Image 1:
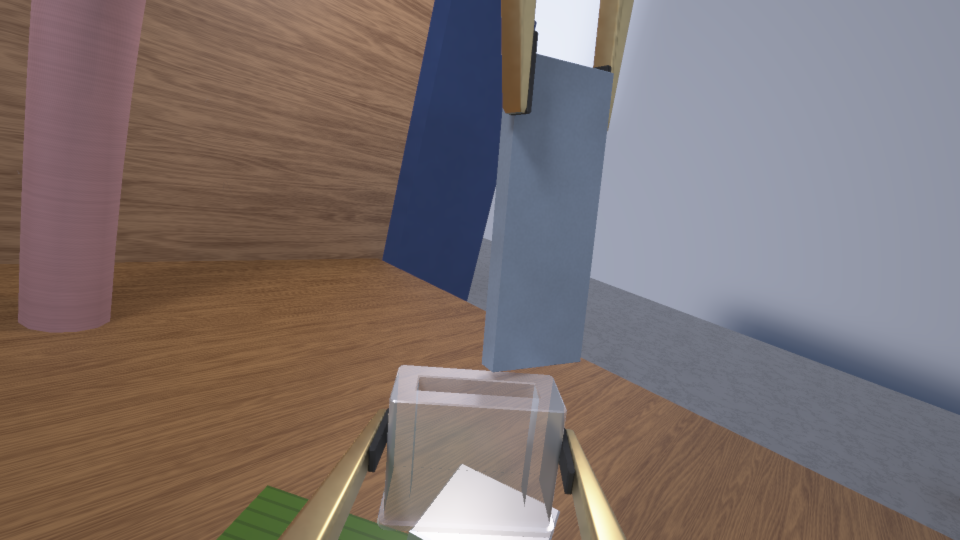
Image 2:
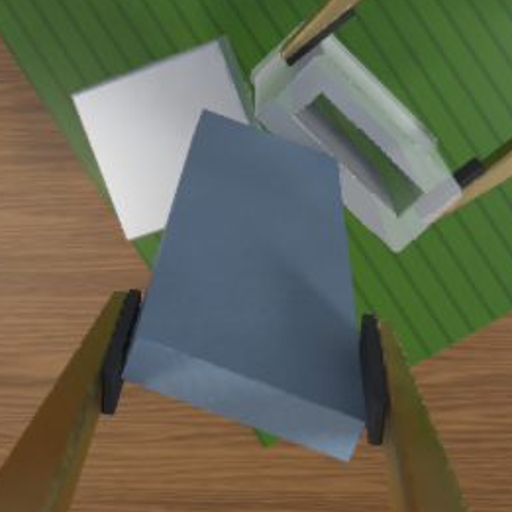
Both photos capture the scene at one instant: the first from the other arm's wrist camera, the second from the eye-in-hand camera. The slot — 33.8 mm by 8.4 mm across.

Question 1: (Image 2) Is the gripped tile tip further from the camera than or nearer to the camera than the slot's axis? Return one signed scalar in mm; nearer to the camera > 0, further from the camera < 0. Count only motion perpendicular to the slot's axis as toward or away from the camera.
7.1
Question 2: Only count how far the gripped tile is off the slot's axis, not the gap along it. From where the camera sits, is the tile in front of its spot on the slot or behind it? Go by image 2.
in front
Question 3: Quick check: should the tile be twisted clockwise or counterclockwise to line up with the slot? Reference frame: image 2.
clockwise
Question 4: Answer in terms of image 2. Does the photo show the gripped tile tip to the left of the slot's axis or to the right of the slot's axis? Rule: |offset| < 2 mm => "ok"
Left
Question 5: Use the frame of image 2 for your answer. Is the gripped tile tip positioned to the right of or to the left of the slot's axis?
Left
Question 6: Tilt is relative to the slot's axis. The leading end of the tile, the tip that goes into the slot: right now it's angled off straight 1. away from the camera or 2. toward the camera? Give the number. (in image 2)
2
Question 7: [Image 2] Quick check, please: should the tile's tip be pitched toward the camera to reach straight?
No
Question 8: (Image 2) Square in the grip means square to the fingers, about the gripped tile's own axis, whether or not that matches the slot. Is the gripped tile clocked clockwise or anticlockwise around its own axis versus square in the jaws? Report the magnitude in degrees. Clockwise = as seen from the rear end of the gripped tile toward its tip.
16° clockwise
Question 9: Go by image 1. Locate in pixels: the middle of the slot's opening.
(478, 386)
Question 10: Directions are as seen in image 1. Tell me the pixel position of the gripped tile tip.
(532, 363)
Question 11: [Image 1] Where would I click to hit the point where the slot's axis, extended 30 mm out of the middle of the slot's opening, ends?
(488, 284)
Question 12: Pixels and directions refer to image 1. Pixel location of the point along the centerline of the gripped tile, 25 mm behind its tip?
(540, 284)
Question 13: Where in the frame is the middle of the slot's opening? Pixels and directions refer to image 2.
(359, 155)
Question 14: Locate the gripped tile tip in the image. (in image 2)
(265, 146)
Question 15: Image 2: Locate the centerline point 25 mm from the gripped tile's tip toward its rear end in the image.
(260, 193)
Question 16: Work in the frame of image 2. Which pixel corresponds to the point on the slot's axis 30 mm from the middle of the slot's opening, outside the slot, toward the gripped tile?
(377, 206)
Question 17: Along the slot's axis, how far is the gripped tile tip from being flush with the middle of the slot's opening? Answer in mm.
2.2 mm
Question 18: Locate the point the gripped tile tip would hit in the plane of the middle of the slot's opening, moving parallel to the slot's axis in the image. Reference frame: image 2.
(264, 143)
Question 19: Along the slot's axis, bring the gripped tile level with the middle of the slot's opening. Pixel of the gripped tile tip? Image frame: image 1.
(531, 369)
